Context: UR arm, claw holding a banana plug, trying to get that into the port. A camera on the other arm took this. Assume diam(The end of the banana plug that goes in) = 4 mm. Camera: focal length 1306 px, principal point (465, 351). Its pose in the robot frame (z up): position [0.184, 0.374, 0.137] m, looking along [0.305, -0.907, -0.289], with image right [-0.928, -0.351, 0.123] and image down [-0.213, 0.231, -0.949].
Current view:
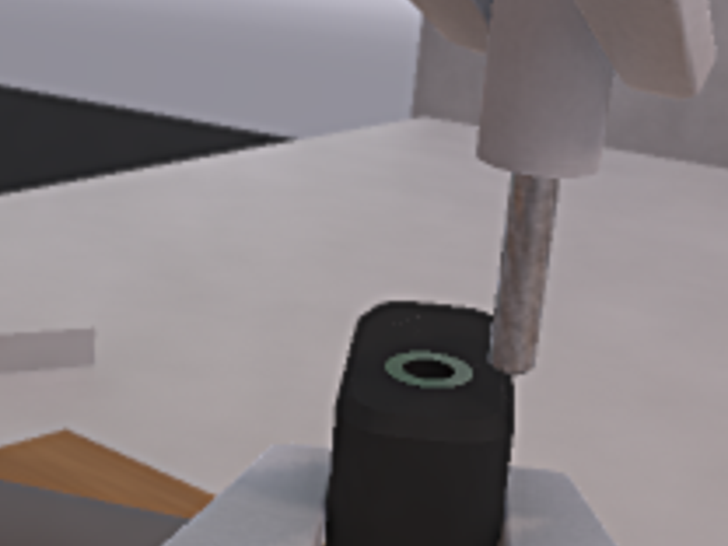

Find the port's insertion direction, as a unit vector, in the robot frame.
[0.02, -0.09, -1.00]

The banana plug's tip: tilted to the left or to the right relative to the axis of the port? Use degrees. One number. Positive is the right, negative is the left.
0

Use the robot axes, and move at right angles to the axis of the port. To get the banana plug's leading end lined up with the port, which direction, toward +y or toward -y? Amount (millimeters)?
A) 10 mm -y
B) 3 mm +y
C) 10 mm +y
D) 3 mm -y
D

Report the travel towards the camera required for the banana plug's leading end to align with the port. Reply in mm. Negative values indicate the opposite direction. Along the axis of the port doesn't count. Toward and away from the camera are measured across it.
-5

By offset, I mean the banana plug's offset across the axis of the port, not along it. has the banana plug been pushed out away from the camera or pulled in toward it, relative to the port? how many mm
pulled in toward the camera, 5 mm

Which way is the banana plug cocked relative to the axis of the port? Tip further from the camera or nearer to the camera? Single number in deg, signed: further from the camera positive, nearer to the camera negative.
0

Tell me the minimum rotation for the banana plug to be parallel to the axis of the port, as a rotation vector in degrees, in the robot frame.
[0, 0, 0]

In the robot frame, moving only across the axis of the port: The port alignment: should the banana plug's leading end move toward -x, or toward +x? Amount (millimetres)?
+x, 8 mm
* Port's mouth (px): (428, 369)
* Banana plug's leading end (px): (510, 368)
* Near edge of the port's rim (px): (426, 380)
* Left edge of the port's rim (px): (402, 366)
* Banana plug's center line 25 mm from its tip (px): (549, 72)
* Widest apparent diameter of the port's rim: 53 px
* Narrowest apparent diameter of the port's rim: 21 px

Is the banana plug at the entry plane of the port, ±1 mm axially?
No
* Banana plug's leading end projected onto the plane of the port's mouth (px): (506, 404)
